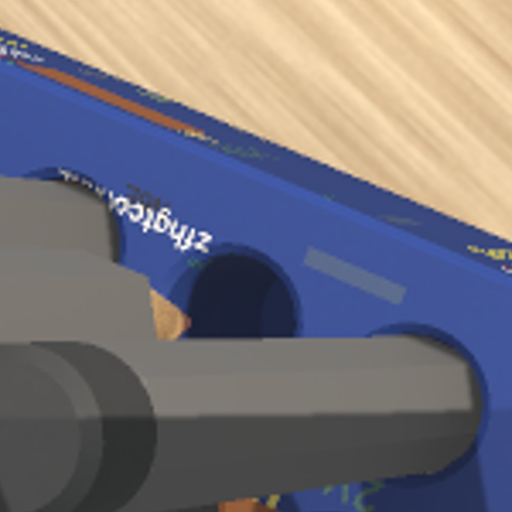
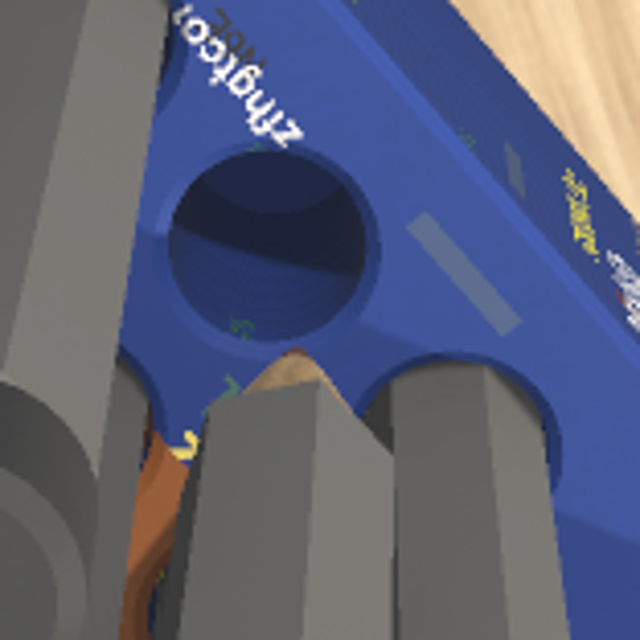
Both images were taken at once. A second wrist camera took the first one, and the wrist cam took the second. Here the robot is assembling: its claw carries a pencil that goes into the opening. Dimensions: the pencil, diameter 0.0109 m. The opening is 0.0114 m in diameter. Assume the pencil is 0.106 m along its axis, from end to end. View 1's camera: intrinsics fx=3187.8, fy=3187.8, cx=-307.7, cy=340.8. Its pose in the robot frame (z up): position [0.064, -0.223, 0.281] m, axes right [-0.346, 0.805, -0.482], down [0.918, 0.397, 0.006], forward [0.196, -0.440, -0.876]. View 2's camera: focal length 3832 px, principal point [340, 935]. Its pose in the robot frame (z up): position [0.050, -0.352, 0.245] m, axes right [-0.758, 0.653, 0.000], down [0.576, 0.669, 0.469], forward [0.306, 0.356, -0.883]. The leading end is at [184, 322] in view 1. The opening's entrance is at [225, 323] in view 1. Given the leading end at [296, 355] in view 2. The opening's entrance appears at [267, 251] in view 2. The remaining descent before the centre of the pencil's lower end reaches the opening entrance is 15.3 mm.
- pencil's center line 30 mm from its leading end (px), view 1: [26, 325]
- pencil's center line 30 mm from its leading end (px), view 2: [278, 569]
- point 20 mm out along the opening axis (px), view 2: [260, 370]
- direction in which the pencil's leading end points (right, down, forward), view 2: [0.02, -0.47, 0.88]
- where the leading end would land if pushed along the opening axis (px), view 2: [299, 266]
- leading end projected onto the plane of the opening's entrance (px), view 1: [249, 322]
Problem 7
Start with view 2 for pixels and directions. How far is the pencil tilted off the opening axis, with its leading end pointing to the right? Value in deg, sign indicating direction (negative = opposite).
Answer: 1
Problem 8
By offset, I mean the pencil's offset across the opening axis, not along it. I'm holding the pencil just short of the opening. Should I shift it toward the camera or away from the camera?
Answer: I should shift it toward the camera.
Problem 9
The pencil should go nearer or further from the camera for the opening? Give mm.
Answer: Nearer, 0.8 mm.
